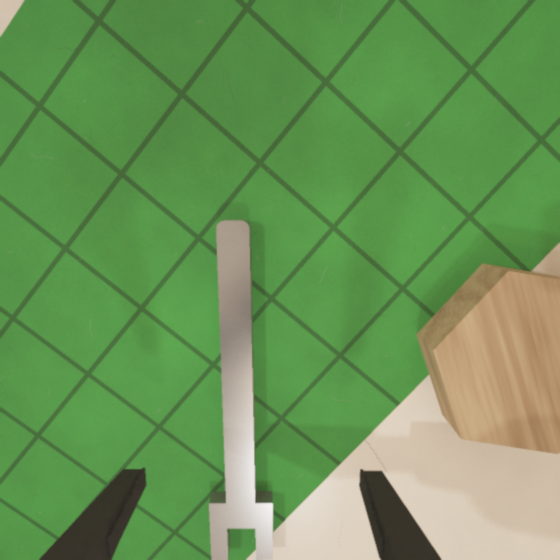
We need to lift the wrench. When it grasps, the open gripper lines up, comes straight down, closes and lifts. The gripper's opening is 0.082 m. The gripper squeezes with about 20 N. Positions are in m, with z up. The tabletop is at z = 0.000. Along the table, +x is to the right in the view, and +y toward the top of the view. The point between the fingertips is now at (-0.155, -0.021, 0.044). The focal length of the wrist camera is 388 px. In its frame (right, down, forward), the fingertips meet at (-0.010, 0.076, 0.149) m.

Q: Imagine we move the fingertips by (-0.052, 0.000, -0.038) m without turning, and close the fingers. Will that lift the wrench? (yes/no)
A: no
